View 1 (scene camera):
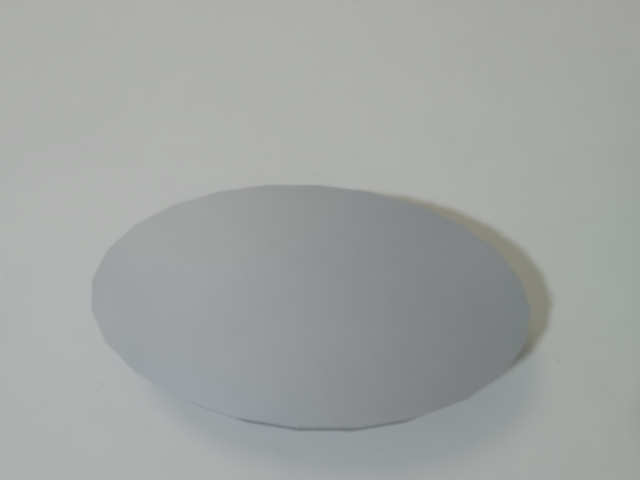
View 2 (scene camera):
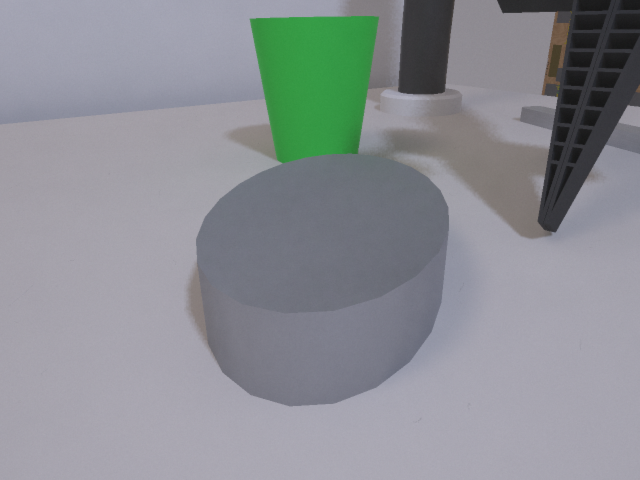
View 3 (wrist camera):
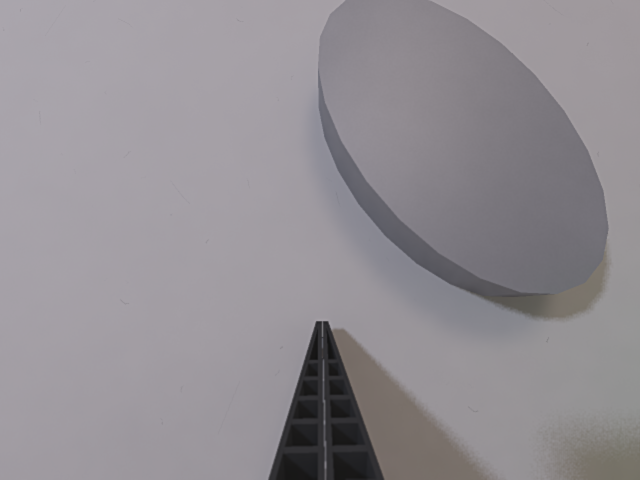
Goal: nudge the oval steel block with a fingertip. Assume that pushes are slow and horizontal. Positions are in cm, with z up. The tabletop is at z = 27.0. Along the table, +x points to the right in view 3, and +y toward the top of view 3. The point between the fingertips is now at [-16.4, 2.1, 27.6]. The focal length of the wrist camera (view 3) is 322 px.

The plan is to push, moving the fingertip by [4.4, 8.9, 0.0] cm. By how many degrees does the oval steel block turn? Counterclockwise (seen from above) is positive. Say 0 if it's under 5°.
-20

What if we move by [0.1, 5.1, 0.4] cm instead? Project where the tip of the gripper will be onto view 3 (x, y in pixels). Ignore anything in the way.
[325, 216]

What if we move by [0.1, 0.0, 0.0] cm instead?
[324, 336]

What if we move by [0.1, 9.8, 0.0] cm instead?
[324, 126]
